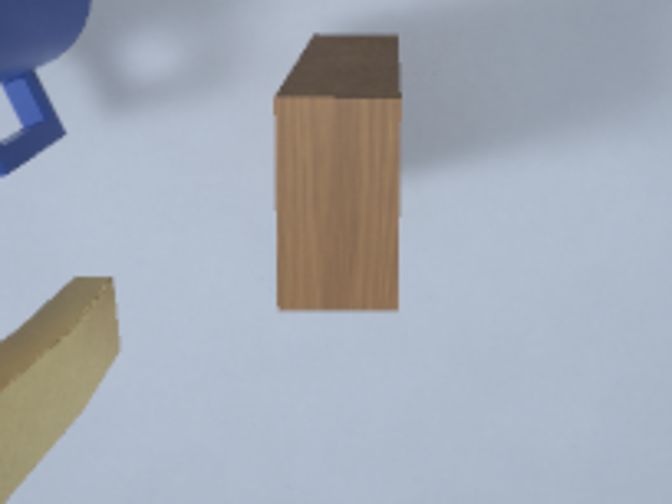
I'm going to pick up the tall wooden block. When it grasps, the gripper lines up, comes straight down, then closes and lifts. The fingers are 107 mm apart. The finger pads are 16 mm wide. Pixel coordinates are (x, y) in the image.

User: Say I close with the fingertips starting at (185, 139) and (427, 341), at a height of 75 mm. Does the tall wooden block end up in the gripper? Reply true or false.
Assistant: false
